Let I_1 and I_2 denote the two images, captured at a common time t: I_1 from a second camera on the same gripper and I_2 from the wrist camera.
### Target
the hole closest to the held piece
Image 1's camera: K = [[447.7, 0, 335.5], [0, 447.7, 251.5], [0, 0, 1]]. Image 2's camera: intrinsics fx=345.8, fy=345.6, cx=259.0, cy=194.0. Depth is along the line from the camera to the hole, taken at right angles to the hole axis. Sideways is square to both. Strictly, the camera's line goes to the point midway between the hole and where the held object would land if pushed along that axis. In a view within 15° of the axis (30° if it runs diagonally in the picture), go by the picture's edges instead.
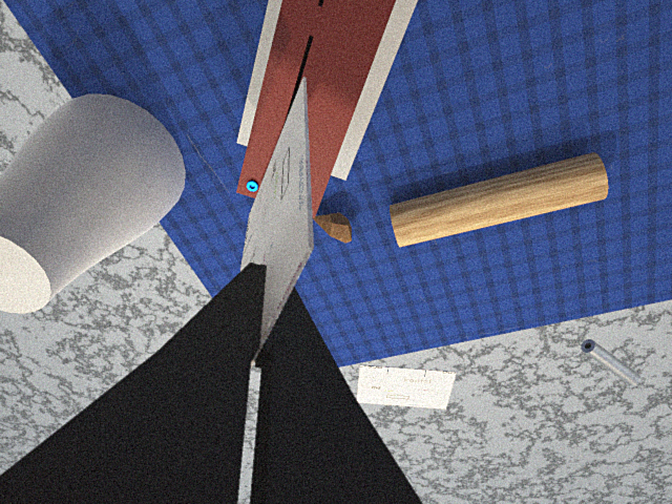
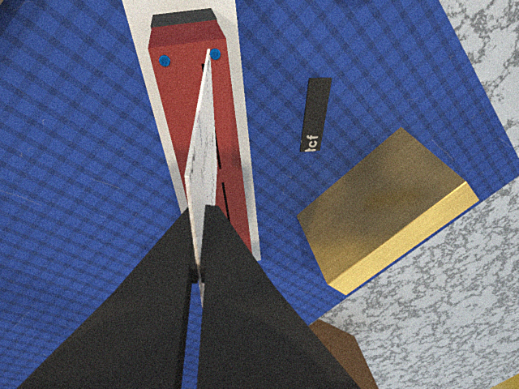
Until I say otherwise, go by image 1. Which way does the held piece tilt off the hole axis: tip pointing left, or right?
Left

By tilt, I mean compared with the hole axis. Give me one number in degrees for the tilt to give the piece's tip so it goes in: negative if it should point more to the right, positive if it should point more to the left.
-8°

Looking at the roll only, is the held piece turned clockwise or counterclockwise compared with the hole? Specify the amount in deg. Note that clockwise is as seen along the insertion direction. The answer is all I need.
5 degrees clockwise

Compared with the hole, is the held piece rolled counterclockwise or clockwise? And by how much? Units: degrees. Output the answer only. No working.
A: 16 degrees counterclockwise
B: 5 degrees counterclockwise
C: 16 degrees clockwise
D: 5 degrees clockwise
D

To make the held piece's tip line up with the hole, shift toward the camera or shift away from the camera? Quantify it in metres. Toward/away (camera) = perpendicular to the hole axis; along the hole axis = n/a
0.0091 m toward

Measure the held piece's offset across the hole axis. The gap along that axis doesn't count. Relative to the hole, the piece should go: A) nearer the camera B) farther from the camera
A

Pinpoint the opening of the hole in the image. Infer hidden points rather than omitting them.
(288, 116)

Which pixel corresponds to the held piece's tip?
(274, 152)

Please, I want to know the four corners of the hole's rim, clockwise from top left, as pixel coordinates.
(308, 38), (312, 39), (271, 181), (268, 179)

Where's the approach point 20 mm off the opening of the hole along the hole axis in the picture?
(278, 138)

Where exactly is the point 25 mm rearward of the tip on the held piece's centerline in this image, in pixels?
(271, 190)

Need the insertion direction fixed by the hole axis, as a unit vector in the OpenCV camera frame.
[0.07, -0.58, 0.81]

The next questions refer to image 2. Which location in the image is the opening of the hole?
(212, 121)

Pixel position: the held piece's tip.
(212, 114)

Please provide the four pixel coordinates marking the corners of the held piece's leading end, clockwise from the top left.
(207, 52), (210, 52), (217, 163), (215, 163)

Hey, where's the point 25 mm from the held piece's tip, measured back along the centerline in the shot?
(210, 142)

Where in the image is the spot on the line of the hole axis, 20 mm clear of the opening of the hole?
(217, 141)

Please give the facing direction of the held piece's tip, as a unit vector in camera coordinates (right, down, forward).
[-0.07, -0.61, 0.79]

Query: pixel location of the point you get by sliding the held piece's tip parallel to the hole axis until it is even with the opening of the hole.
(210, 103)

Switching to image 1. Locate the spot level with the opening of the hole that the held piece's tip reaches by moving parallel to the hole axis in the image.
(280, 139)

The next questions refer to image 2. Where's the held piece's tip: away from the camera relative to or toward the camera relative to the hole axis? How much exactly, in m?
0.0090 m toward

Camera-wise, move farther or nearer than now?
Farther
